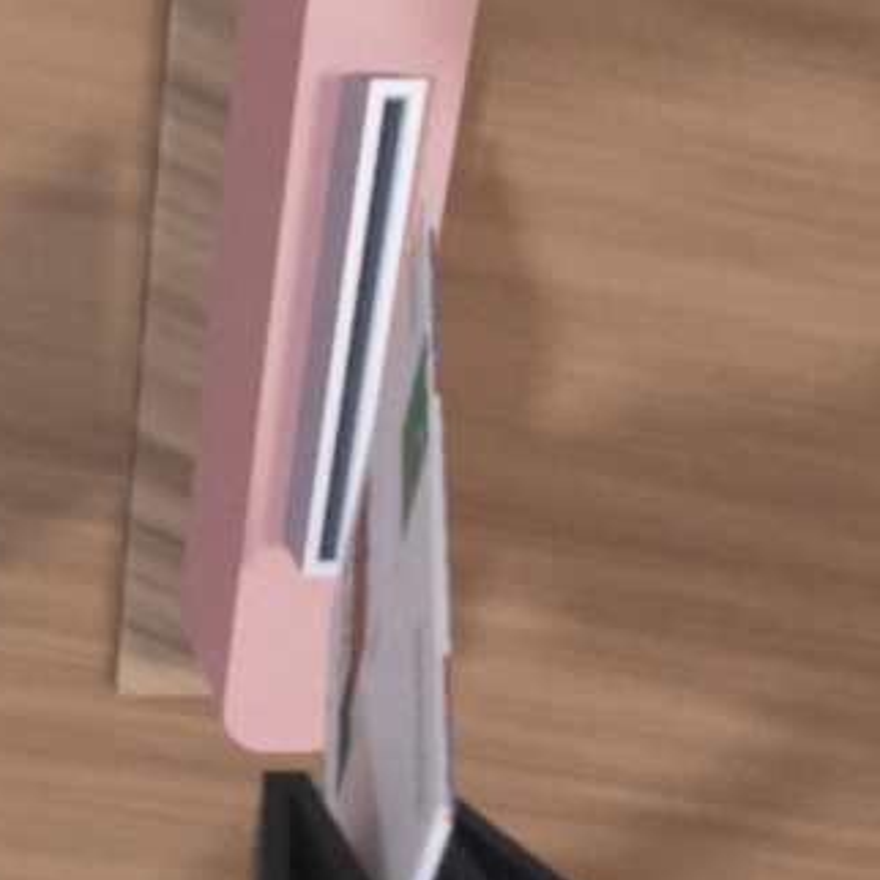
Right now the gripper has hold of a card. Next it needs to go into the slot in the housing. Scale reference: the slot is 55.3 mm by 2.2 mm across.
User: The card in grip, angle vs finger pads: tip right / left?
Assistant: Right

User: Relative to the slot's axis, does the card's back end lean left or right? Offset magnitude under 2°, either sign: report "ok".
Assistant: Left

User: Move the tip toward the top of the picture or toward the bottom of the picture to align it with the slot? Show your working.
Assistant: Tip at [375, 427], slot at [359, 347]
Gap along the axis ≈ 17.4 mm
Pushed straight in, it lands at [335, 387]
Its miss has a component of 40.7 px toward the bottom of the picture
Scale that way ≈ 8.28 px/mm
Offset = 40.7 / 8.28 = 4.9 mm
So: Up

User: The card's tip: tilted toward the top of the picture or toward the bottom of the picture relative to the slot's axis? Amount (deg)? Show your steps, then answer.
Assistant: Tip at [375, 427]
50 mm back along its center line: [369, 728]
If it were straight, that would be at [544, 597]
The difference has a component of 149.8 px toward the bottom of the picture
At about 10.65 px/mm, that's 149.8 / 10.65 = 14.1 mm
Its back end leans asin(14.1 / 50) = 16° that way, so its tip points toward the top of the picture
So: Up, 16°
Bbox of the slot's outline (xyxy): [319, 101, 405, 559]
